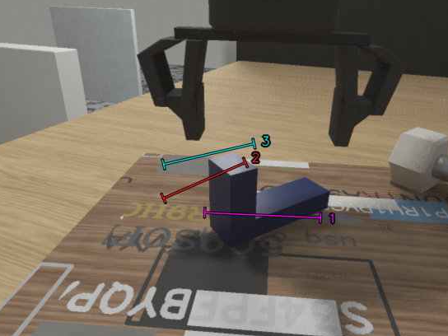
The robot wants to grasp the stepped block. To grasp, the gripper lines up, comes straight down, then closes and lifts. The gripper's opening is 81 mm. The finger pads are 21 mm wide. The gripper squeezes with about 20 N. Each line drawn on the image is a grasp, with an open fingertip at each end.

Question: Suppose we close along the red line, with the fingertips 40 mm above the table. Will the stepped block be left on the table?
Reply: No
